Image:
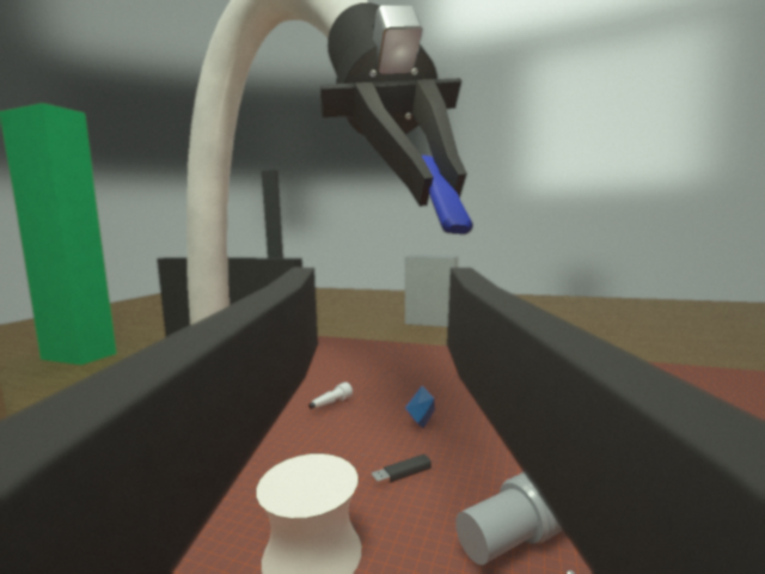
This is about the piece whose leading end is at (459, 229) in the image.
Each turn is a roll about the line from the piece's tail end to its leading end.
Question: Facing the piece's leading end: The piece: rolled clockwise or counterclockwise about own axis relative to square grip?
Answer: Clockwise
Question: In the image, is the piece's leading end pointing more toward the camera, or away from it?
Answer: Toward
